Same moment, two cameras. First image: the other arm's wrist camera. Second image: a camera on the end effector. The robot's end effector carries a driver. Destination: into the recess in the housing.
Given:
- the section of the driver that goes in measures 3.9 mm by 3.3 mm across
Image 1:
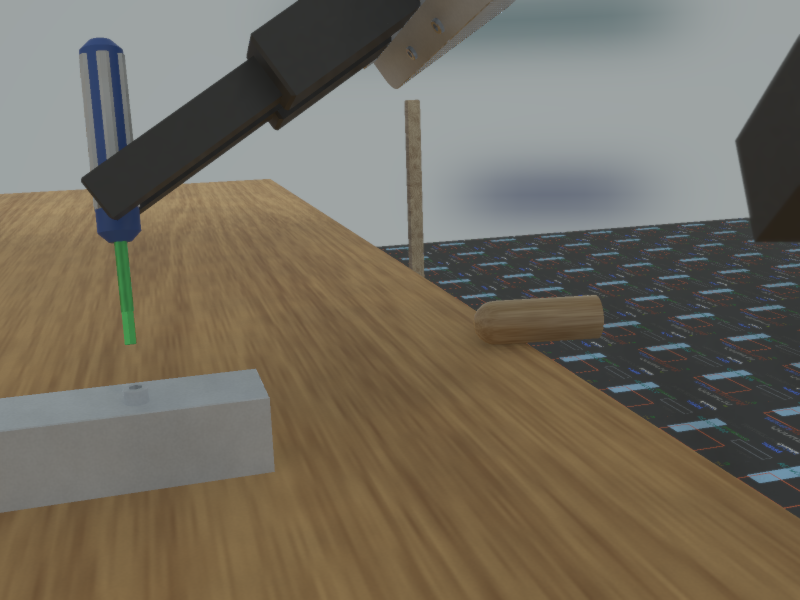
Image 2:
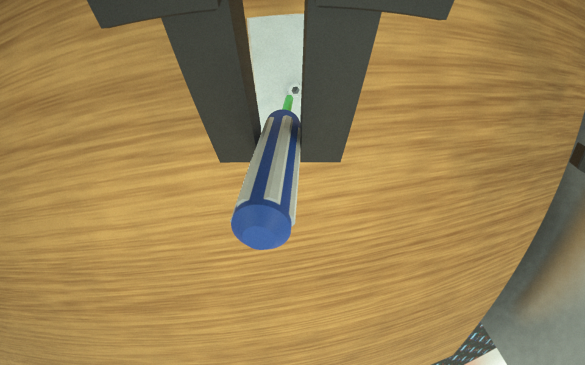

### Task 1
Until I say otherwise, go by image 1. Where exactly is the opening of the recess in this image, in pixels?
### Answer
[135, 387]
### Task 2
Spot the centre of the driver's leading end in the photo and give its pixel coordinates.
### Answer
[130, 344]
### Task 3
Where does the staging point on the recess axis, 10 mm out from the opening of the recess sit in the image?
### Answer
[131, 355]
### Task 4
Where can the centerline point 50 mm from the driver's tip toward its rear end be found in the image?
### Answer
[114, 180]
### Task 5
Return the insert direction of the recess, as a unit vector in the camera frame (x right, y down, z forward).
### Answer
[0.03, 0.97, 0.23]
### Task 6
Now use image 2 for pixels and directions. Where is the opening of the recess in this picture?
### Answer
[295, 90]
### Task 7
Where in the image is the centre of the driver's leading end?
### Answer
[289, 98]
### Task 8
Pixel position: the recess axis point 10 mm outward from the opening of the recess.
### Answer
[299, 95]
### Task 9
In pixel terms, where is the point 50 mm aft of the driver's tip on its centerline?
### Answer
[278, 144]
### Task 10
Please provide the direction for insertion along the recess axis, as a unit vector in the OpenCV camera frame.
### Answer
[-0.19, -0.53, 0.83]
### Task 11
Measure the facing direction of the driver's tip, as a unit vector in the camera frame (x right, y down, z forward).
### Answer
[0.06, -0.55, 0.83]
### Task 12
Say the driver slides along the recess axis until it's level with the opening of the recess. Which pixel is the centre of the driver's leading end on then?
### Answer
[285, 91]
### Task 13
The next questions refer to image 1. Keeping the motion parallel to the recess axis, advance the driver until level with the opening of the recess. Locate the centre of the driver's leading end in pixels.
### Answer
[134, 381]
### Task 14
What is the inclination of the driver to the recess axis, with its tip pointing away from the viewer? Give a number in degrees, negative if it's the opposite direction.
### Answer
-14
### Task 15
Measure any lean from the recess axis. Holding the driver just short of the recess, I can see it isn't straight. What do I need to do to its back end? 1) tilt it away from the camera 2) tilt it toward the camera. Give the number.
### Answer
2
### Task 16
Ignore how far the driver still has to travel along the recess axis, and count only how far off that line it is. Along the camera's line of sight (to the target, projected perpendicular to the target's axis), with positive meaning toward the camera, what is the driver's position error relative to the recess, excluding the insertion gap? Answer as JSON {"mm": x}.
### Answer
{"mm": -5.3}
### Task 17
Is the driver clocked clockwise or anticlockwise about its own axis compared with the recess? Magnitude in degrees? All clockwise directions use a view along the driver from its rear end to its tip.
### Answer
Unclear from this view: somewhere between 21° clockwise and 11° anticlockwise. A closer look or another angle would help.
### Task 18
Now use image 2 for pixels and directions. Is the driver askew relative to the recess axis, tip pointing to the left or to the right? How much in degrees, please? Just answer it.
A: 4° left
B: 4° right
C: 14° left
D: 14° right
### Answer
D
